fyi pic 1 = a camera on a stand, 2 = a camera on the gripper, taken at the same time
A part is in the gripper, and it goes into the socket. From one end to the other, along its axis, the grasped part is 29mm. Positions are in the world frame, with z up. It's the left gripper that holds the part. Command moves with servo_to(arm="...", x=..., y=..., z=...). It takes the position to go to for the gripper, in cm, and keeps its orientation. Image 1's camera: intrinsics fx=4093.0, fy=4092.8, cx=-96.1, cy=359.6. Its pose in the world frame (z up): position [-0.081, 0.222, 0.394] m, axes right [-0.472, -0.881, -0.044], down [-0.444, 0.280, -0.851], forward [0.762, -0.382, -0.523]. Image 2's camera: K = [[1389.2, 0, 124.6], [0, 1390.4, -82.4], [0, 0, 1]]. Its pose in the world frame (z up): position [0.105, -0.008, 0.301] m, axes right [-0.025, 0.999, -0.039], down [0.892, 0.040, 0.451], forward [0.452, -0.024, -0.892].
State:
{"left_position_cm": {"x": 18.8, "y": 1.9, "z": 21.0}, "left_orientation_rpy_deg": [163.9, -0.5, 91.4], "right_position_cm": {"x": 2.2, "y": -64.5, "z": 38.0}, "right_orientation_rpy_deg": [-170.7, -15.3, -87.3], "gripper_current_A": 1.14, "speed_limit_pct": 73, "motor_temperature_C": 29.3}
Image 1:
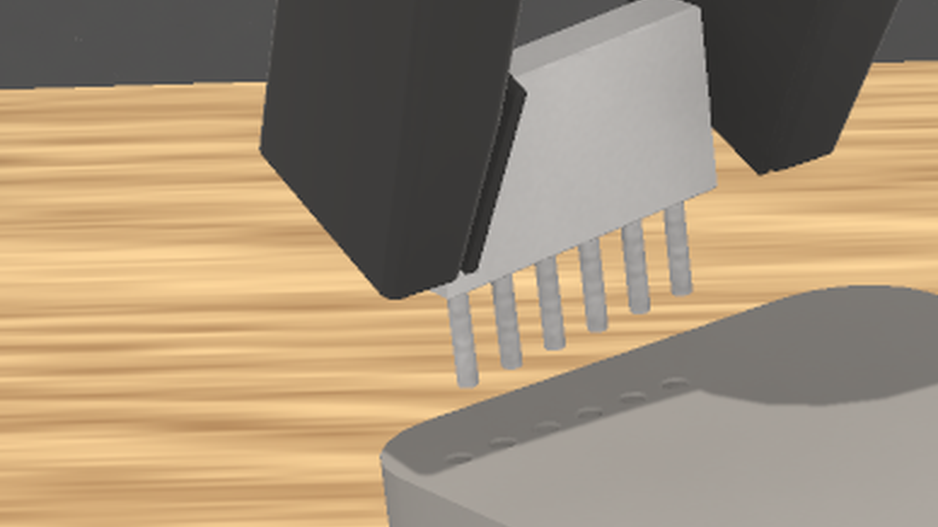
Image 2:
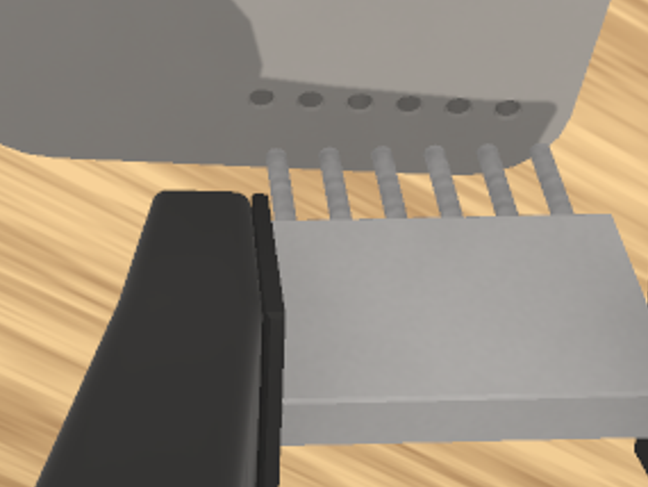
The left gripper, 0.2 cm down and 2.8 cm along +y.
servo_to(arm="left", x=18.8, y=4.7, z=20.8)

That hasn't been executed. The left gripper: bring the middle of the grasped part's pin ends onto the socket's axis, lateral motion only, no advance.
servo_to(arm="left", x=19.2, y=1.8, z=20.9)
